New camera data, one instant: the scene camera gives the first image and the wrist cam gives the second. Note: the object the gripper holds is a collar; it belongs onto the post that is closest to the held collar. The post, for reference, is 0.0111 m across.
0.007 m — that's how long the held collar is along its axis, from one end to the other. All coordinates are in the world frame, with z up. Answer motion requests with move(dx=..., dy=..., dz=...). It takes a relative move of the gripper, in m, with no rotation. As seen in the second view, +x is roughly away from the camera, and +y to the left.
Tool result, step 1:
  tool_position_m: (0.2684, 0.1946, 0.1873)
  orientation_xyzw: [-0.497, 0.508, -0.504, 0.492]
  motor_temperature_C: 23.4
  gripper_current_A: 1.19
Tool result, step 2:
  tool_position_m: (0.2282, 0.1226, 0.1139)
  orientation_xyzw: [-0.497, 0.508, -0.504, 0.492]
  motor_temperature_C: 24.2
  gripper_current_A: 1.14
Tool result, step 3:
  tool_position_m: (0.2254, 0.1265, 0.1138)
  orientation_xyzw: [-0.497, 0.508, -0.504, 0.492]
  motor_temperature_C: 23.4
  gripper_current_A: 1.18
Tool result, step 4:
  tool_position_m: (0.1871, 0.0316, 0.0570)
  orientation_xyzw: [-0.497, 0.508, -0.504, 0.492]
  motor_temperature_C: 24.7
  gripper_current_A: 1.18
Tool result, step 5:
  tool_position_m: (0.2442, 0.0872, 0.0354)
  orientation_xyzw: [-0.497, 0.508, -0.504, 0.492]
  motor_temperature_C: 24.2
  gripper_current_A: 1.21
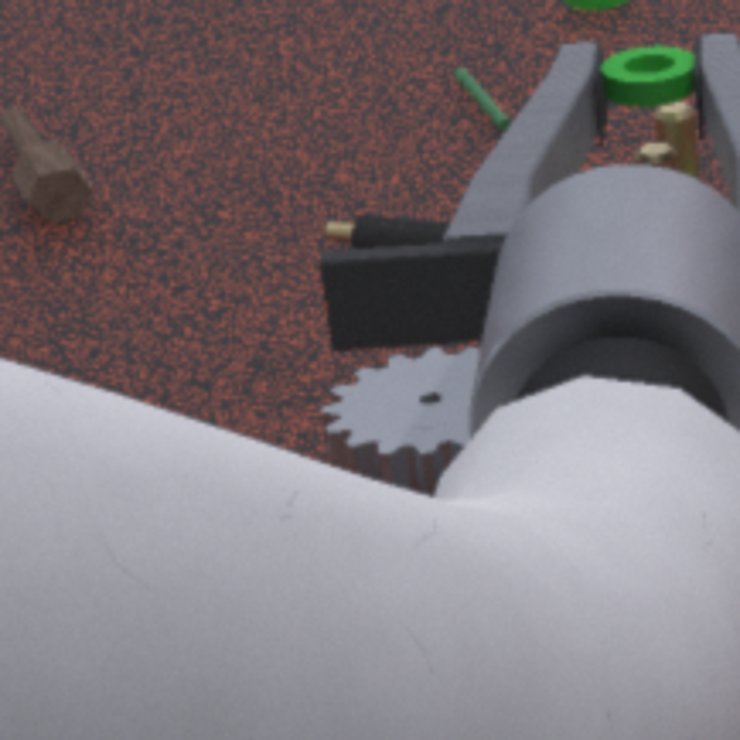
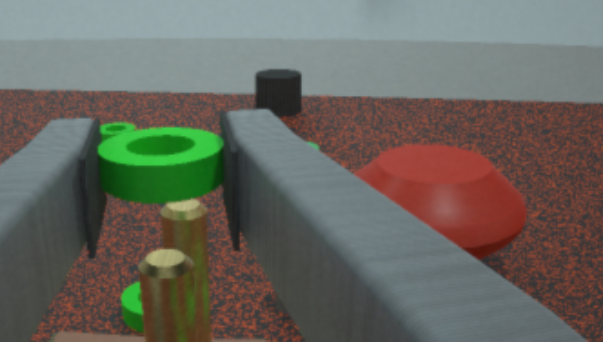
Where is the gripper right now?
(0.2442, 0.0872, 0.0354)
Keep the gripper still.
move(dx=0.0000, dy=0.0000, dz=0.0000)
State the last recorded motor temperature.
24.2 C
